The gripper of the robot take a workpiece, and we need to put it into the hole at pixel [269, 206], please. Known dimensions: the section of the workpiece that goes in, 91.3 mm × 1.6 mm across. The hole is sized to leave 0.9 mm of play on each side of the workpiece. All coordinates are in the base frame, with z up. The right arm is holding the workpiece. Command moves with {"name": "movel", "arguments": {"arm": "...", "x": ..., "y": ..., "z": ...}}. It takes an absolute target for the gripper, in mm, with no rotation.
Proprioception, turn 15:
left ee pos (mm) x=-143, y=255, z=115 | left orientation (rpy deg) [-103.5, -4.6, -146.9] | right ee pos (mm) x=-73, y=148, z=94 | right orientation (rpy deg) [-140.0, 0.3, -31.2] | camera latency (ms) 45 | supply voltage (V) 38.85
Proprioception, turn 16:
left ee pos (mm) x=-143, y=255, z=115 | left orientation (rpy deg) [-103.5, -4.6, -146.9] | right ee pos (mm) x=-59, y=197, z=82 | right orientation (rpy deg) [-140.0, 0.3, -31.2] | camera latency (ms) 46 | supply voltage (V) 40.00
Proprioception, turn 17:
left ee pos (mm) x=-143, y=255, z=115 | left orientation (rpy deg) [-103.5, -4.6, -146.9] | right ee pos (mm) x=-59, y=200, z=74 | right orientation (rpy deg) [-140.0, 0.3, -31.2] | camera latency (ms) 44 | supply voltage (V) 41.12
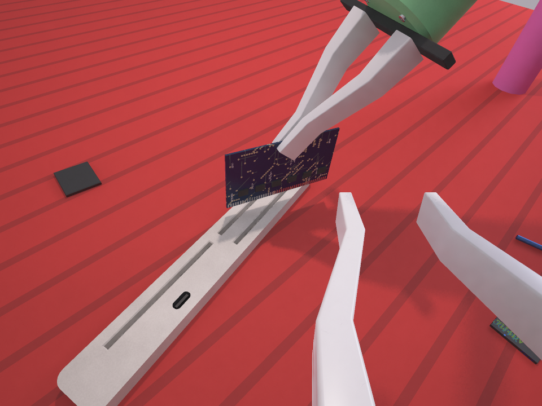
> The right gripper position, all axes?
x=-59, y=200, z=74
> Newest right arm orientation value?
[-140.0, 0.3, -31.2]
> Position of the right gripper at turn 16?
x=-59, y=197, z=82
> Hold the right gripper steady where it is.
{"name": "movel", "arguments": {"arm": "right", "x": -59, "y": 200, "z": 74}}
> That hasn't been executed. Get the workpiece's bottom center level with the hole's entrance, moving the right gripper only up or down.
{"name": "movel", "arguments": {"arm": "right", "x": -59, "y": 200, "z": 65}}
